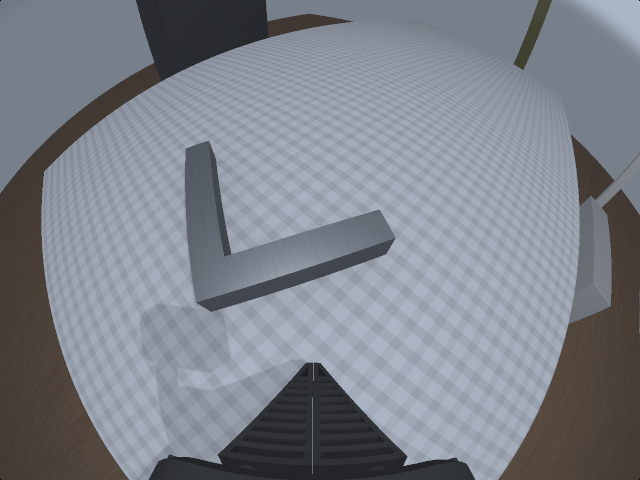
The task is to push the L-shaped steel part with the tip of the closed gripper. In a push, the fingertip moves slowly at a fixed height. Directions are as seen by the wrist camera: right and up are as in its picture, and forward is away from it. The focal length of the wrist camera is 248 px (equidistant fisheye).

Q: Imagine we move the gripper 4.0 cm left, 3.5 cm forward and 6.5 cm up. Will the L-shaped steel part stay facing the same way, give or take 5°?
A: Yes.

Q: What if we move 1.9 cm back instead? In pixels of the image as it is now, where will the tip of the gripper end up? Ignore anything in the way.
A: (312, 391)

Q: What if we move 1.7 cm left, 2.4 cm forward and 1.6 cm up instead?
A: (285, 327)

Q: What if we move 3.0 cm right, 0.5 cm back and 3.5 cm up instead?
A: (374, 312)
